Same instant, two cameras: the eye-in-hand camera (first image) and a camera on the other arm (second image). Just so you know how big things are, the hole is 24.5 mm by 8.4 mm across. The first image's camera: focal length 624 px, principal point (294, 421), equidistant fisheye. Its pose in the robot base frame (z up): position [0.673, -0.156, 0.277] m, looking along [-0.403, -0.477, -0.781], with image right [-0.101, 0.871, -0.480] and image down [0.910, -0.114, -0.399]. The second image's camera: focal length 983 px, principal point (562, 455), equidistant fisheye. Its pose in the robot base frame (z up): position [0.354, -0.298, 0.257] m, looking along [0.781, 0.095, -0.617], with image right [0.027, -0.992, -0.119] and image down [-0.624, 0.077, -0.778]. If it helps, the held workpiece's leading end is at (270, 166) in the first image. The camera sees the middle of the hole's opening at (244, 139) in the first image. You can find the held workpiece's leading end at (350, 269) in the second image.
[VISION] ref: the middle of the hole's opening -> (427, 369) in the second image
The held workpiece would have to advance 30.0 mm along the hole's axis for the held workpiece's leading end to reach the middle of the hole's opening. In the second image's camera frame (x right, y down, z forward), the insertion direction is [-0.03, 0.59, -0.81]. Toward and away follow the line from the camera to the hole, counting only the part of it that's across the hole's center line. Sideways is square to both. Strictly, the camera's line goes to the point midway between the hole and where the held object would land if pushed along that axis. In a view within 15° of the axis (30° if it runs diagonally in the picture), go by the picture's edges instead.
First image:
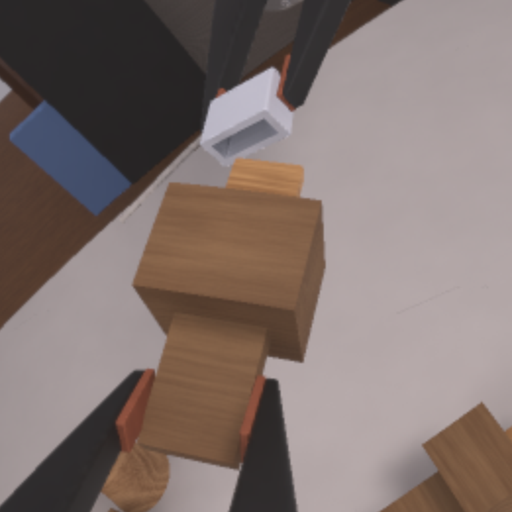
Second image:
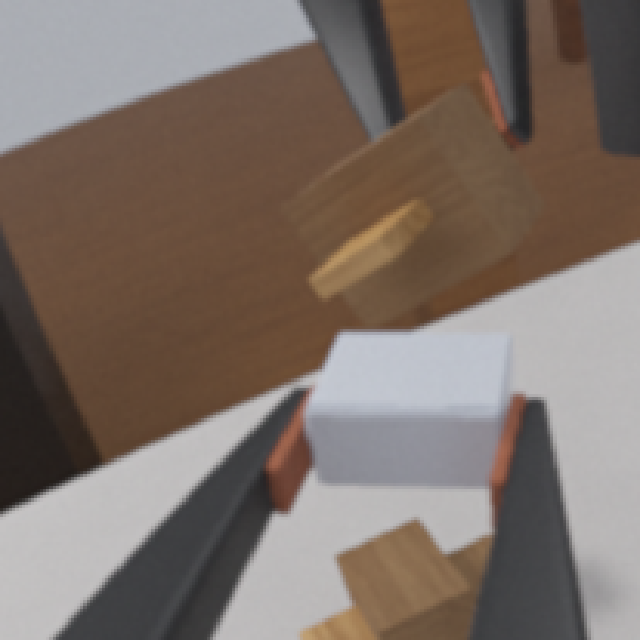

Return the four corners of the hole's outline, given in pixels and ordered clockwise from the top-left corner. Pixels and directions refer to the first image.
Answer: (211, 146), (264, 118), (278, 133), (226, 159)
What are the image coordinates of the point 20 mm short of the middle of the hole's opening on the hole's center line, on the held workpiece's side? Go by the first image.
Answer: (236, 178)
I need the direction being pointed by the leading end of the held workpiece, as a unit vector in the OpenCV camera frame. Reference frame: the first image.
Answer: [0.22, -0.95, 0.23]
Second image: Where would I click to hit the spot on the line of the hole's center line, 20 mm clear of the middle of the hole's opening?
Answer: (442, 317)
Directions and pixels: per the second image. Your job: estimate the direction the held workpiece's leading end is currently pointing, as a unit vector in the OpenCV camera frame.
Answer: [-0.22, 0.55, -0.80]
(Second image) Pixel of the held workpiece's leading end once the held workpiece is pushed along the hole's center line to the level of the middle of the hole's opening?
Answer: (314, 340)
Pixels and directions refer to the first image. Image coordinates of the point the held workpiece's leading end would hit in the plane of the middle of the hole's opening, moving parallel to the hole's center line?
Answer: (279, 105)
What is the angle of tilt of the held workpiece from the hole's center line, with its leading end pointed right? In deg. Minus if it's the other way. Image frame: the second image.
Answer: -11
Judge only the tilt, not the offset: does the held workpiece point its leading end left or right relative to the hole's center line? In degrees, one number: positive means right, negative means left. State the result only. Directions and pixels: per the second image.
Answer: -11
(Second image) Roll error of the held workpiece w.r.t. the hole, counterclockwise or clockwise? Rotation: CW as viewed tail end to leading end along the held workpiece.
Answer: clockwise
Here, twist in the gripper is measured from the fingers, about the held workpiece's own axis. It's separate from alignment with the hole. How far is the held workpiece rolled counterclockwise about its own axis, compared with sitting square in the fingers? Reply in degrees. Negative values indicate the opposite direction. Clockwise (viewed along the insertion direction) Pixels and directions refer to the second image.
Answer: 0
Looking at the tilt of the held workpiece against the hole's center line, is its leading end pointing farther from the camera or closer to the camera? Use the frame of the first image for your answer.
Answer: closer
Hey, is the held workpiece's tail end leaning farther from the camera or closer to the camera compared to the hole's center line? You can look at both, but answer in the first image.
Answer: farther
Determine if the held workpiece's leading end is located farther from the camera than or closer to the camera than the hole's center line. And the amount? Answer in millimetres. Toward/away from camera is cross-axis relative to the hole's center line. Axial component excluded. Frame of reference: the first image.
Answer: closer, 19 mm
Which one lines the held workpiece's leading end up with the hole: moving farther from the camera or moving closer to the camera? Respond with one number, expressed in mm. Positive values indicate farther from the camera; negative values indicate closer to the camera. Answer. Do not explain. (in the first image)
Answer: +19
